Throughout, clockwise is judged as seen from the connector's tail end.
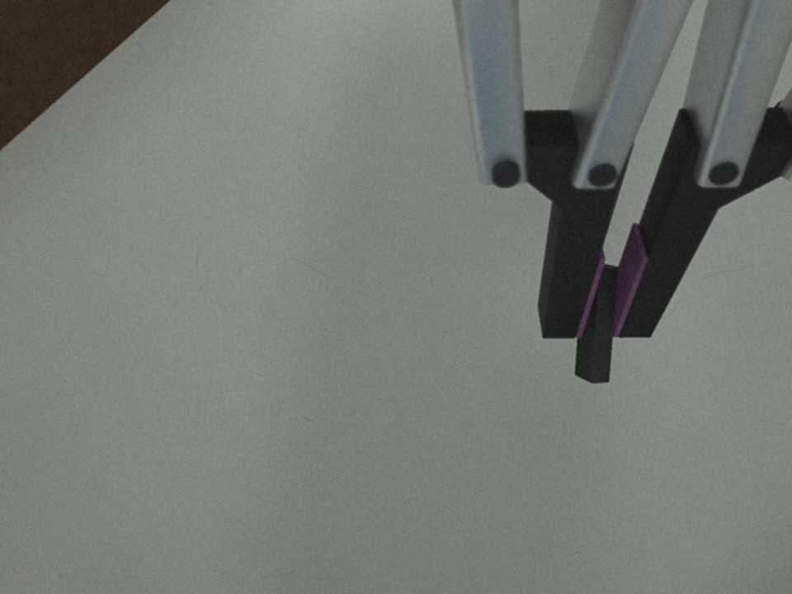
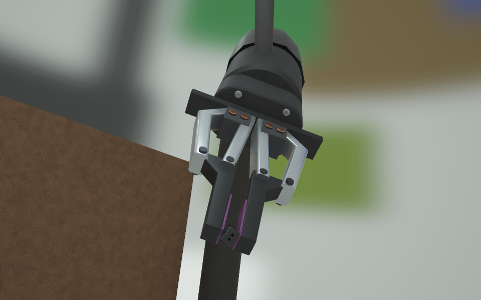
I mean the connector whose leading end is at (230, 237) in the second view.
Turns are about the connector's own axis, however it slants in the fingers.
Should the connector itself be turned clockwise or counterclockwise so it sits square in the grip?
clockwise
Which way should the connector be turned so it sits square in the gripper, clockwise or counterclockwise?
clockwise
